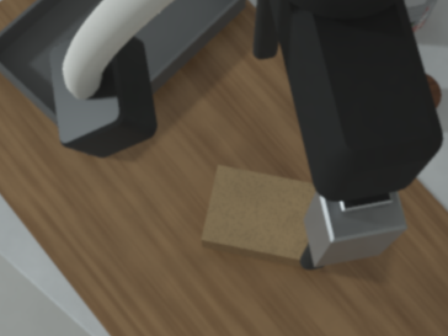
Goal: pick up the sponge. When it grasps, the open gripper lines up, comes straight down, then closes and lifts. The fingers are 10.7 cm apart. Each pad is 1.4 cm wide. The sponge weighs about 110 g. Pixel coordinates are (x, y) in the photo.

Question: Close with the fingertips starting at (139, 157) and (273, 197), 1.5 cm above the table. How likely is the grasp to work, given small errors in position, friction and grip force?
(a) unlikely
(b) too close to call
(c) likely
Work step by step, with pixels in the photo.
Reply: Way in: a finger hits the sponge at (277, 202).
Answer: a
